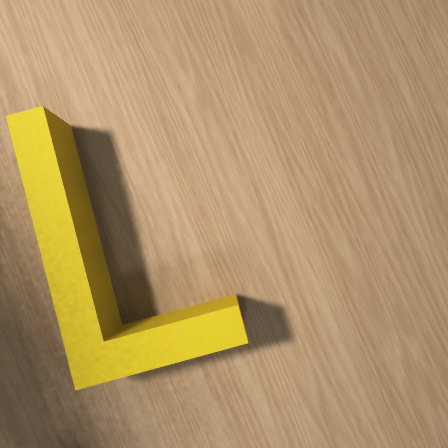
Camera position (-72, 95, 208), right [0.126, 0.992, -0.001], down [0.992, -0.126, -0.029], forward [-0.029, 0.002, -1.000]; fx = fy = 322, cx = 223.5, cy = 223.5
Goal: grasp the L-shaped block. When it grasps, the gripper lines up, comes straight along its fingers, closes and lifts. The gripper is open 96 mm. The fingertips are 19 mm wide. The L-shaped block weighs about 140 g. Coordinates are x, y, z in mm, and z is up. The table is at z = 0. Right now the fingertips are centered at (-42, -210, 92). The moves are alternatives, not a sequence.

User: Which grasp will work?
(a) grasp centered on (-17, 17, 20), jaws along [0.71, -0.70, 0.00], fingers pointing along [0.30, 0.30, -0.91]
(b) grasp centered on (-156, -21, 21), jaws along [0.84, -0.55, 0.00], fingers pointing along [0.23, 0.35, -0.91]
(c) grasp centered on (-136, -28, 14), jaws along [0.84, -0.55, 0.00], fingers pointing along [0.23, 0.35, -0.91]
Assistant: (a)

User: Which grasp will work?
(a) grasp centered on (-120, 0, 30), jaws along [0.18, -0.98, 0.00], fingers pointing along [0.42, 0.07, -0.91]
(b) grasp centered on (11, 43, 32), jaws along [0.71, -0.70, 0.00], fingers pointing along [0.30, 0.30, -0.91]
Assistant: (a)

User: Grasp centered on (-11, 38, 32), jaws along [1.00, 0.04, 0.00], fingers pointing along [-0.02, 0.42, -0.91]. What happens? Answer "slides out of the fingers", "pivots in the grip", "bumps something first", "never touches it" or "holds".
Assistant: holds

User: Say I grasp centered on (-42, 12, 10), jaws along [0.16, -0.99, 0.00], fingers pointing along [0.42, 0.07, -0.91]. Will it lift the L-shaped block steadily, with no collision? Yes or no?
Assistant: Yes

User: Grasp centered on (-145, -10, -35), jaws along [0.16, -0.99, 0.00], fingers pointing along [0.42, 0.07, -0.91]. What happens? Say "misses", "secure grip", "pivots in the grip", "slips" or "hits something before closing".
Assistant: hits something before closing

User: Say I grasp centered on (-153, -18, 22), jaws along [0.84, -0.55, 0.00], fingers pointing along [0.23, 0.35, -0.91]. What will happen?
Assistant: It slips out as the fingers close.

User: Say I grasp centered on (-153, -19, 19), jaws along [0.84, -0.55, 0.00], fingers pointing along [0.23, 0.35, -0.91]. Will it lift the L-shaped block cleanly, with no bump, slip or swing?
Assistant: No

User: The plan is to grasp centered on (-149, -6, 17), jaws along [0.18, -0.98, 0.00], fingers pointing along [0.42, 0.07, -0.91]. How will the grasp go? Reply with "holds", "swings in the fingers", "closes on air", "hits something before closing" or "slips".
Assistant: holds

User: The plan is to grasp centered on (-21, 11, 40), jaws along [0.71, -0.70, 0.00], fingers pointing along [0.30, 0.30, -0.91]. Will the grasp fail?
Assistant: Yes.

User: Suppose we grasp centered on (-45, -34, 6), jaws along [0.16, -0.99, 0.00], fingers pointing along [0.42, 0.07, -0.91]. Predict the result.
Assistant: A finger hits the L-shaped block on the way in.
